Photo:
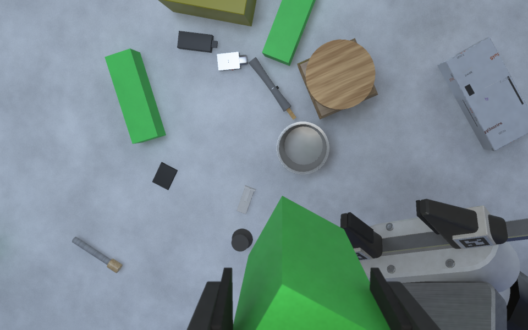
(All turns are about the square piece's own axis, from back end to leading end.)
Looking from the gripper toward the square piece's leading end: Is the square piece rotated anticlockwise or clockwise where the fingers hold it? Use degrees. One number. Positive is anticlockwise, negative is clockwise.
-29
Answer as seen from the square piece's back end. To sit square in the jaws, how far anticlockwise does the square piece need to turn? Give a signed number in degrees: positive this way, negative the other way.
29
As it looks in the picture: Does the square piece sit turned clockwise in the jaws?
Yes
